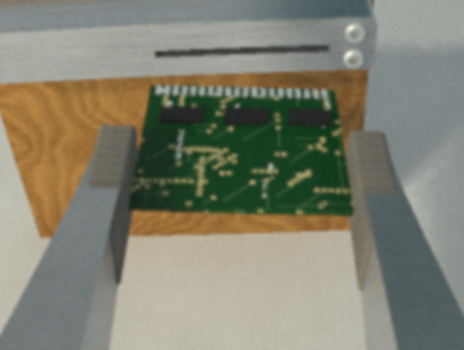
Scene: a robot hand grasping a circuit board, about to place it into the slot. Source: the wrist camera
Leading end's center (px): (242, 89)
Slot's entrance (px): (242, 51)
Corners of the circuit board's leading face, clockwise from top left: (151, 84), (333, 89), (333, 94), (152, 90)
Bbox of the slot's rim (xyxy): [154, 44, 330, 57]
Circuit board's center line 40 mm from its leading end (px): (241, 205)
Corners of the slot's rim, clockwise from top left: (154, 50), (330, 44), (329, 51), (155, 57)
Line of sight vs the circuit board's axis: 33°
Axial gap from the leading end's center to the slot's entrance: 15.0 mm
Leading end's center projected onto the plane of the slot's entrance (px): (242, 51)
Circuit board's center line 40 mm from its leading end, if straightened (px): (244, 219)
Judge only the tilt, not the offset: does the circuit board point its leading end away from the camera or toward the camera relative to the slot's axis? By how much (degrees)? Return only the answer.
Away, 6°
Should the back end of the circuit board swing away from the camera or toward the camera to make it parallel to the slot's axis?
Away
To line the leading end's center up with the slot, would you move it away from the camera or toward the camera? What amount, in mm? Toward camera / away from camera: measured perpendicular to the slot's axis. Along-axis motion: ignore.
Toward, 0.1 mm
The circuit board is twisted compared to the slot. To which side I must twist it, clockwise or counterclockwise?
Counterclockwise
